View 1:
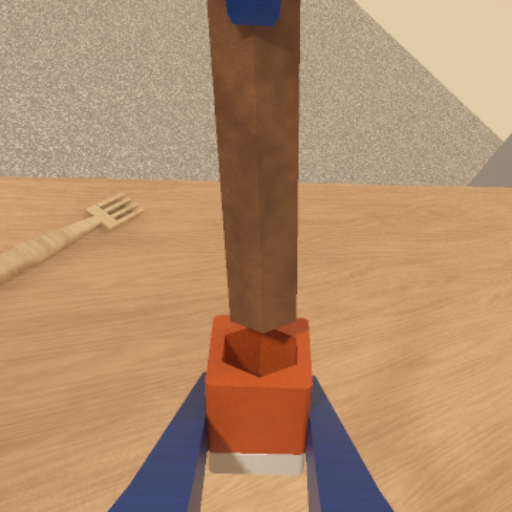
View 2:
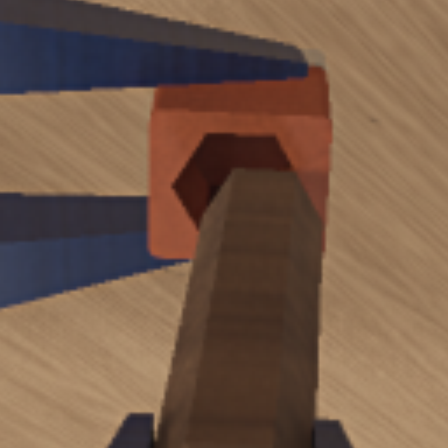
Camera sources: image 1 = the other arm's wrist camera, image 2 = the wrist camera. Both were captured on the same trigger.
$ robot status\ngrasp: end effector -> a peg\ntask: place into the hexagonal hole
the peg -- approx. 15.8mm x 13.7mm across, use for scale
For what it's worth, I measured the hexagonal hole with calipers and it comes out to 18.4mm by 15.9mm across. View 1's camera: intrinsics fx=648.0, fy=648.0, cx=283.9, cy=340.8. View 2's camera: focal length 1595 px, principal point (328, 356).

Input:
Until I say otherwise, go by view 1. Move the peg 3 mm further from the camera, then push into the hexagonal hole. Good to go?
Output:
No. That move goes the wrong way. Tilt the peg's tail end 3 degrees to the right and 3 degrees further from the camera, pivoting on its tip. Shift the peg 3 mm nearer to the camera. Then push it straight in.
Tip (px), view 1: (263, 312)
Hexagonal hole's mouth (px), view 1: (260, 349)
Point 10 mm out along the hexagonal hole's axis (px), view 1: (261, 311)
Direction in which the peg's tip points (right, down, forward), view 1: [0.00, 0.76, 0.65]
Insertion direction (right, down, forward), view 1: [-0.05, 0.79, 0.62]
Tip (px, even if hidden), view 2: (263, 216)
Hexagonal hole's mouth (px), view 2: (239, 189)
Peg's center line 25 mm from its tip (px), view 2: (253, 296)
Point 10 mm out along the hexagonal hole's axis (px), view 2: (238, 220)
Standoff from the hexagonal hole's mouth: 7 mm
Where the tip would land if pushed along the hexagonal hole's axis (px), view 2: (263, 193)
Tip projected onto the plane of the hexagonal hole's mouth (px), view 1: (262, 340)
